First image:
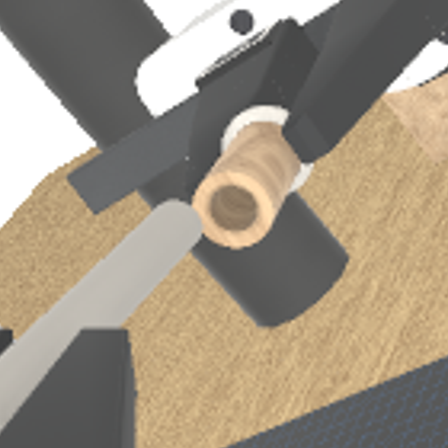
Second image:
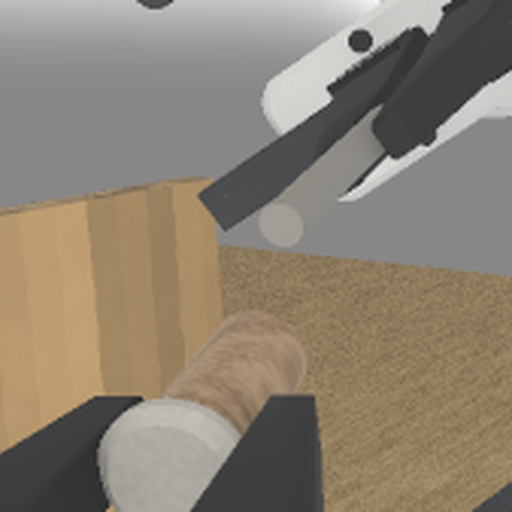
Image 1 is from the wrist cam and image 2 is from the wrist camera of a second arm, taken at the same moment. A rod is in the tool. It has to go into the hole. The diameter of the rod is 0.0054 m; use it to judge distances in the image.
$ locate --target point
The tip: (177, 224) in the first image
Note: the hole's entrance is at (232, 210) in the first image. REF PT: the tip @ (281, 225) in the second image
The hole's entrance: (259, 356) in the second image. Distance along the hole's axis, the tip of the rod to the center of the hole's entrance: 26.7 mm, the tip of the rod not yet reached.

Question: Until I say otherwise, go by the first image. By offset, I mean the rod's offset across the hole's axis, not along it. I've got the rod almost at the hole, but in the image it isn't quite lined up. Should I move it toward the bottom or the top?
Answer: bottom
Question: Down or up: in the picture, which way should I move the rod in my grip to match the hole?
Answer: down
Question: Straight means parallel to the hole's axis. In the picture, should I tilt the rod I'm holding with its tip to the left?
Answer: Yes
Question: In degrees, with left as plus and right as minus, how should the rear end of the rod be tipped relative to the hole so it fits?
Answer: -6°
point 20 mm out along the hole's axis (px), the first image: (198, 266)
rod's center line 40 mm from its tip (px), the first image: (15, 389)
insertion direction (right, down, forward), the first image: [-0.03, -0.41, 0.91]
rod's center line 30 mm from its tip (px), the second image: (352, 155)
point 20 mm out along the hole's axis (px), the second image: (305, 293)
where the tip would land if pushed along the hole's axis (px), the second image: (213, 299)
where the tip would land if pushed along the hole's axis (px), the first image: (227, 153)
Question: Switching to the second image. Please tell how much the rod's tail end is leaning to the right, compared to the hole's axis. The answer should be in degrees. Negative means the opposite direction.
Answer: 5
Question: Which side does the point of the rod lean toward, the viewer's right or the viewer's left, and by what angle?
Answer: The viewer's left, 5°
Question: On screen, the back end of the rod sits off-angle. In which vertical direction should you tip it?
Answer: Down
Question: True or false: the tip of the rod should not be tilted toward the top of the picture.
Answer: False
